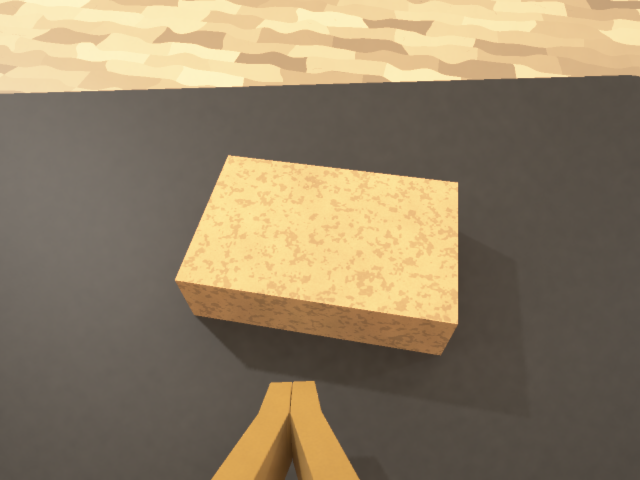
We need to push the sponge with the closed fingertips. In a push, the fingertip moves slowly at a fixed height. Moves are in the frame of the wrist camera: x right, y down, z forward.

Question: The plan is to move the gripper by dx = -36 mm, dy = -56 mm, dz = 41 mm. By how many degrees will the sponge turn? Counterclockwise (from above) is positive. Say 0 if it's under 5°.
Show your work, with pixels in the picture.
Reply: The push goes from (293, 404) to (217, 241).
In the picture, it goes mostly up.
The center of mass is at (327, 248).
The push's line passes left of the center of mass.
Pushing up, left of the center of mass, turns it clockwise.
Answer: -28

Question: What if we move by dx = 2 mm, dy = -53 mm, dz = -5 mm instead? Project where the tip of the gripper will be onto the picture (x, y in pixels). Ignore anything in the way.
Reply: (298, 252)
